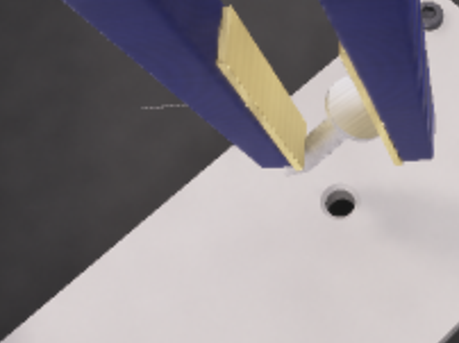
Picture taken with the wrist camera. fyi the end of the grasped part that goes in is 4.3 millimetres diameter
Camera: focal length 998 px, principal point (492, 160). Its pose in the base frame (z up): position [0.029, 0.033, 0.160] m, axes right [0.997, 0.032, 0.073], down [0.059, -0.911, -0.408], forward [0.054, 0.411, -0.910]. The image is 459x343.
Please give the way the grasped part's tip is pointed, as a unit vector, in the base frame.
[-0.47, -0.03, -0.88]
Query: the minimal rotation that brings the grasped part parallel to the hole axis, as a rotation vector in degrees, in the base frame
[2, -28, 0]
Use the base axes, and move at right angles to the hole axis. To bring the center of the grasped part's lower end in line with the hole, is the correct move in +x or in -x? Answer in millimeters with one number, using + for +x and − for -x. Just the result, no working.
8.3
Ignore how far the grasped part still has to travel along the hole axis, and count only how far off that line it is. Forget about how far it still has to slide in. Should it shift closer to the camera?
Yes
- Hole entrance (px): (340, 201)
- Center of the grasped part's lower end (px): (286, 174)
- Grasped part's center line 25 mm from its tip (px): (355, 111)
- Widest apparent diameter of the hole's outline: 30 px
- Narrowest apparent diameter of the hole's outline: 27 px
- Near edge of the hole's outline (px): (343, 215)
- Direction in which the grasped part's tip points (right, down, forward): [-0.54, 0.36, 0.76]
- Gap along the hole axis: 4.5 mm
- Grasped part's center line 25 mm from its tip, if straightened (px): (265, 100)
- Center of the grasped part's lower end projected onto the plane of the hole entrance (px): (289, 185)
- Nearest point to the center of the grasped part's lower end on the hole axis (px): (338, 190)
